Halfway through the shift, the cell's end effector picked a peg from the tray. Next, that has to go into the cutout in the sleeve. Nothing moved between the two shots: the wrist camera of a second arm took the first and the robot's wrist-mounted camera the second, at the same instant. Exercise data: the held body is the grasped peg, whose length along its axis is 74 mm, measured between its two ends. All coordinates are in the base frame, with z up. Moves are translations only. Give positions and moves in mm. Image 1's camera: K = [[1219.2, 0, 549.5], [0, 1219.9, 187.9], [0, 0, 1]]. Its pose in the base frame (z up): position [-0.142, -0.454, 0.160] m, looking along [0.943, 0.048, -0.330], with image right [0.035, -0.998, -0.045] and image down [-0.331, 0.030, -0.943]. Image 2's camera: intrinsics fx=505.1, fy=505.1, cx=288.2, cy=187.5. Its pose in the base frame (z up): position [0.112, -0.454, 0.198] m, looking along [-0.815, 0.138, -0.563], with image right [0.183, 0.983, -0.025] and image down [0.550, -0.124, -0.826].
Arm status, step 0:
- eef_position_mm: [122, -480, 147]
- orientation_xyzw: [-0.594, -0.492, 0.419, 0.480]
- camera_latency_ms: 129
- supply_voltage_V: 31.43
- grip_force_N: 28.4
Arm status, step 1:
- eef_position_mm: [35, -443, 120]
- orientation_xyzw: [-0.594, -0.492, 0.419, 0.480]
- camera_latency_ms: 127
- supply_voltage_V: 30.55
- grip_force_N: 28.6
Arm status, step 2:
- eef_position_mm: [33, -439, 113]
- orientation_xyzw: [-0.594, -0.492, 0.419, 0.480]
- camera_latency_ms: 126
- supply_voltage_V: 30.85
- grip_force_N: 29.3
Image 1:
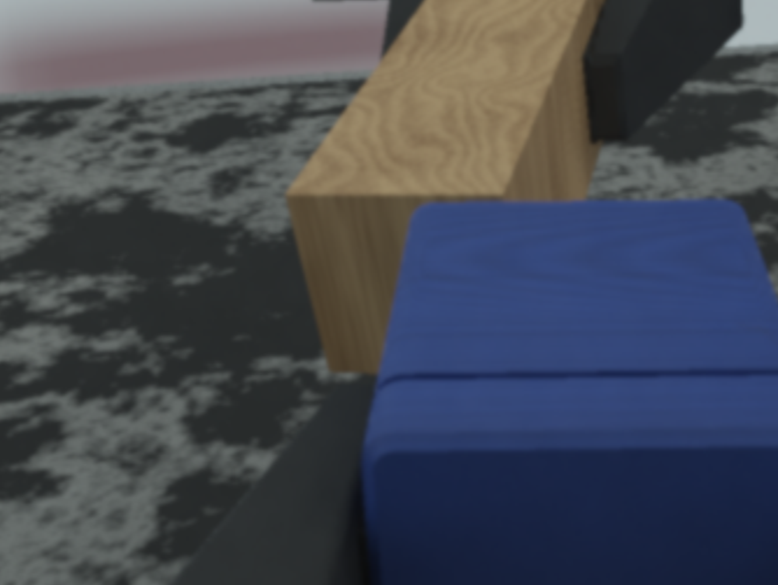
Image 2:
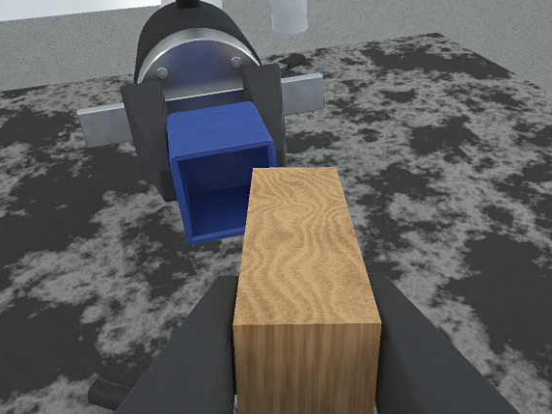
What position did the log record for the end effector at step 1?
[35, -443, 120]
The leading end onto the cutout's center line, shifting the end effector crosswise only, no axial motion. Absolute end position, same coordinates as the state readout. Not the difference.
[34, -458, 113]
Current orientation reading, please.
[-0.594, -0.492, 0.419, 0.480]
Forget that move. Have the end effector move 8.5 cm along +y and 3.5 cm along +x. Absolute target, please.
[68, -354, 113]
